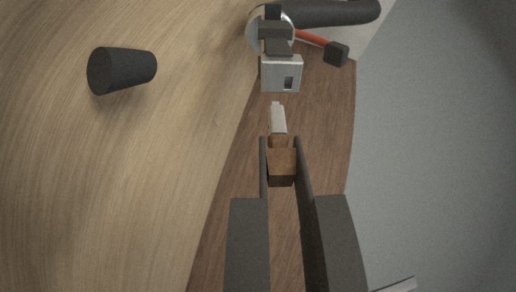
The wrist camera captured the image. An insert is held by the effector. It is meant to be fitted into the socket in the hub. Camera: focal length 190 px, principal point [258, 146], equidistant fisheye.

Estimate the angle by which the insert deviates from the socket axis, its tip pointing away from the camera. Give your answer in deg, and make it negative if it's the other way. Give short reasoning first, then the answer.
Tip at [274, 106]
50 mm back along its center line: [280, 167]
If it were straight, that would be at [280, 167]
The difference has a component of 0.0 px away from the camera
At about 0.88 px/mm, that's 0.0 / 0.88 = 0.0 mm
Its rear end leans asin(0.0 / 50) = 0° that way
Final answer: 0
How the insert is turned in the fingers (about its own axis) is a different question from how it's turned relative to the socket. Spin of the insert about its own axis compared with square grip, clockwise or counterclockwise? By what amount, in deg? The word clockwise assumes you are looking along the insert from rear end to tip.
0°
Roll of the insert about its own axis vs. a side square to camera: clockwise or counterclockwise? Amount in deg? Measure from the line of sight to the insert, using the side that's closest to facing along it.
7° clockwise
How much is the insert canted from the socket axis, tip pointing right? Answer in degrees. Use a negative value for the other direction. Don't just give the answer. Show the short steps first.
Tip at [274, 106]
50 mm back along its center line: [280, 167]
If it were straight, that would be at [280, 167]
The difference has a component of 0.0 px left
At about 1.78 px/mm, that's 0.0 / 1.78 = 0.0 mm
Its rear end leans asin(0.0 / 50) = 0° that way
Final answer: 0
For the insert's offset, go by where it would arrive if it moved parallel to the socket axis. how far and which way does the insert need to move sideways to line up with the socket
13.1 mm right
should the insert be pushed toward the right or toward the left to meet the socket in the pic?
toward the right
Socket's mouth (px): [288, 83]
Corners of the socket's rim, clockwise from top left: [285, 77], [293, 77], [291, 89], [283, 89]
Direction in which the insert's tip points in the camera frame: [0.00, -0.81, 0.59]
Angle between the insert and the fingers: 11°
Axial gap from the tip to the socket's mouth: 29.4 mm
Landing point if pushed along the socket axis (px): [272, 83]
